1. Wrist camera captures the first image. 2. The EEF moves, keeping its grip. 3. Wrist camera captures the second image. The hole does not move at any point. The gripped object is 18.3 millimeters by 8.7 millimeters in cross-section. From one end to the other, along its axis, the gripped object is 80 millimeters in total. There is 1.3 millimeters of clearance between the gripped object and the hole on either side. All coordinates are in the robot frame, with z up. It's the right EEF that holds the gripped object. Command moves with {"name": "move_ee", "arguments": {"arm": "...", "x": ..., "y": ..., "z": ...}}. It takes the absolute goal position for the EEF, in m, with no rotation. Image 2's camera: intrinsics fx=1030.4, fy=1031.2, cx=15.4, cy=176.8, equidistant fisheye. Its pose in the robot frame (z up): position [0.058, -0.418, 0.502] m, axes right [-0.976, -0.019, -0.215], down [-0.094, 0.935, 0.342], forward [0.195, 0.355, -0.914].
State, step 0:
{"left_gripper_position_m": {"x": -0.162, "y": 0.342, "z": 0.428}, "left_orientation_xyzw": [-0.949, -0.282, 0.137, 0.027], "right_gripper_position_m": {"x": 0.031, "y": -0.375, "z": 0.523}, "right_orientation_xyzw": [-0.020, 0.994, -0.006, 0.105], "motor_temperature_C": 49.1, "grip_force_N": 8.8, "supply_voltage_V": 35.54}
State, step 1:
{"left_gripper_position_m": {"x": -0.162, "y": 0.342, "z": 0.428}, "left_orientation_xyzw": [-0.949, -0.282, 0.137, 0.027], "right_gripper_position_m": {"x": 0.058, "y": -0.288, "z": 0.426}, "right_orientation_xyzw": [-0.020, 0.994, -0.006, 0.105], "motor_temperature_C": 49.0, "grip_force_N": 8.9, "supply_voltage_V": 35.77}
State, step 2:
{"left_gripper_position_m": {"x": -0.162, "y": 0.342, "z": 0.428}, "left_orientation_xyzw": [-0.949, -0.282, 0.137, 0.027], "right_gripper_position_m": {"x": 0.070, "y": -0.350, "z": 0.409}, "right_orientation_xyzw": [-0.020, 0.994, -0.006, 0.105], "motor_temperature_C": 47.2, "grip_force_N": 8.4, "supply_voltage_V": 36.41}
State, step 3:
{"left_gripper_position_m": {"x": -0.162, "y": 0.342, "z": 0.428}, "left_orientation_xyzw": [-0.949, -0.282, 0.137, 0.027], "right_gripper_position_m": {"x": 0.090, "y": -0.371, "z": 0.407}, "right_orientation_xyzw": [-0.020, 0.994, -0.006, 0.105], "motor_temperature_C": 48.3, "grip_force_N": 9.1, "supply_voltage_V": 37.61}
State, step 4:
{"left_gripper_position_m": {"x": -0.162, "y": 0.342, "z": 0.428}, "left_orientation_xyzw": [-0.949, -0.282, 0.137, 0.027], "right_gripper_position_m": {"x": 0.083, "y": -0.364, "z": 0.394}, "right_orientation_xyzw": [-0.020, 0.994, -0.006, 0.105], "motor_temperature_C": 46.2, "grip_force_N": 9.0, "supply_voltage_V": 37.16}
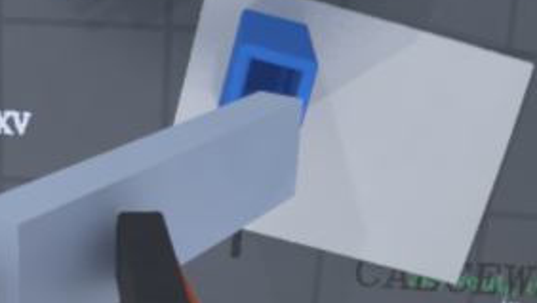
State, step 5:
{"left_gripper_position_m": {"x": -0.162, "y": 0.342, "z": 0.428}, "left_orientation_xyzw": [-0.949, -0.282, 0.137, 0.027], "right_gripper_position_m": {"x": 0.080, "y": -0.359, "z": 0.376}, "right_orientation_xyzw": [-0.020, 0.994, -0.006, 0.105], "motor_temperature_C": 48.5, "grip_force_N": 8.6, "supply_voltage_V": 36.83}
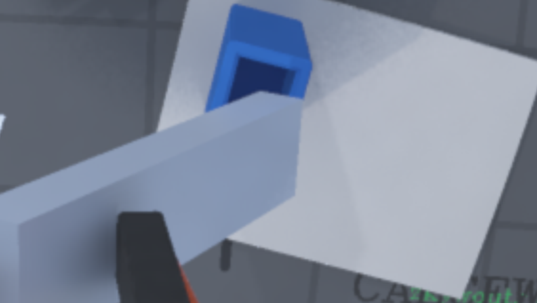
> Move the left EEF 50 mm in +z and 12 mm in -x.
{"name": "move_ee", "arguments": {"arm": "left", "x": -0.174, "y": 0.342, "z": 0.478}}
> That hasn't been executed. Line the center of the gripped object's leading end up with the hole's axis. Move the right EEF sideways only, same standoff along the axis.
{"name": "move_ee", "arguments": {"arm": "right", "x": 0.085, "y": -0.361, "z": 0.376}}
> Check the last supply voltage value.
36.83 V
